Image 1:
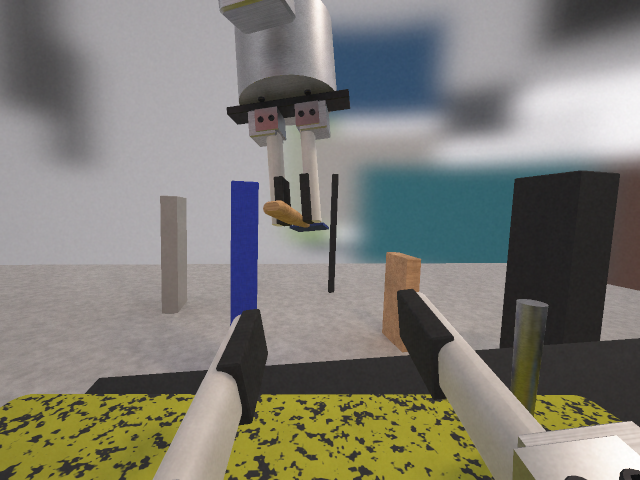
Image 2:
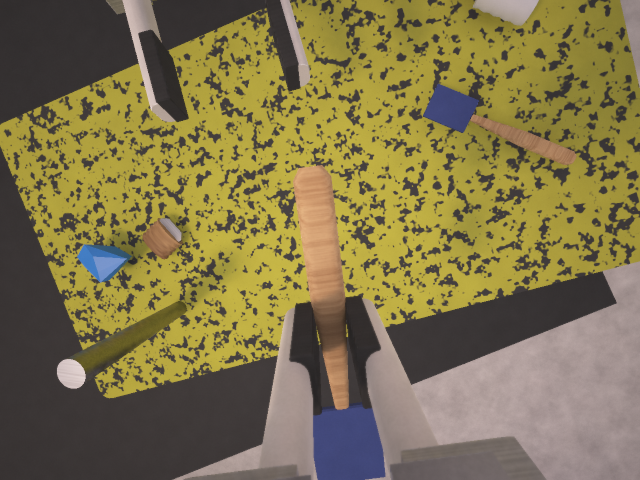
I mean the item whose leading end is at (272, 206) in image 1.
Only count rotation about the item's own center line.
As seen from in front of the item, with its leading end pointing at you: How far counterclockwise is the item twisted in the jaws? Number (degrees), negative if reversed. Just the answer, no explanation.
0
